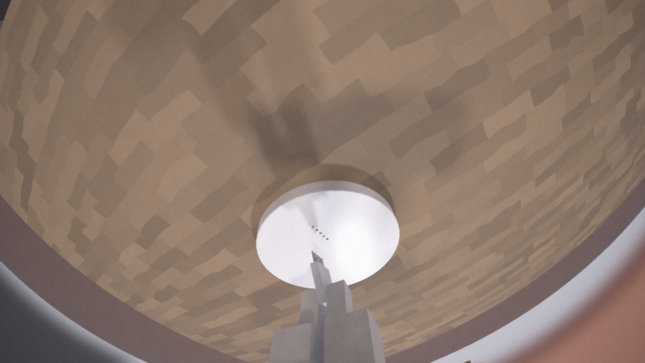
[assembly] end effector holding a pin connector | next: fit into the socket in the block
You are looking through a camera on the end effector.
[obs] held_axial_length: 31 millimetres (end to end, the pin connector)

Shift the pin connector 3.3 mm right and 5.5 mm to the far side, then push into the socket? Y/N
No. That move goes the wrong way. Tilt the pin connector's rear end 7 deg left and 17 deg to the near side, pivoting on its tip. Twist it 13 deg counterclockwise, as seen from its rear end. Move the pin connector 3.3 mm right and 5.5 mm to the near side. Then guide it straight in.
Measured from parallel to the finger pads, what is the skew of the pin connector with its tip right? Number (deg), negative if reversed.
-1
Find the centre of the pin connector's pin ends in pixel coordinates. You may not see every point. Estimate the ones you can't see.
(317, 255)
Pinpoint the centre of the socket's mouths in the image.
(320, 233)
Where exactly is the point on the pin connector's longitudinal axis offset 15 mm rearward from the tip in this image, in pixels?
(322, 278)
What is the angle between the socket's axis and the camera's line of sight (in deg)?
45
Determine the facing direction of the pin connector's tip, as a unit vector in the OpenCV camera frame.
[-0.22, -0.75, 0.62]
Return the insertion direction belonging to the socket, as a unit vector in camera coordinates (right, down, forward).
[-0.09, -0.55, 0.83]
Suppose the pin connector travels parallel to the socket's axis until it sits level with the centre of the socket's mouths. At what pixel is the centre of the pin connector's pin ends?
(315, 239)
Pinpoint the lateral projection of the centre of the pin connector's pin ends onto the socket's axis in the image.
(322, 248)
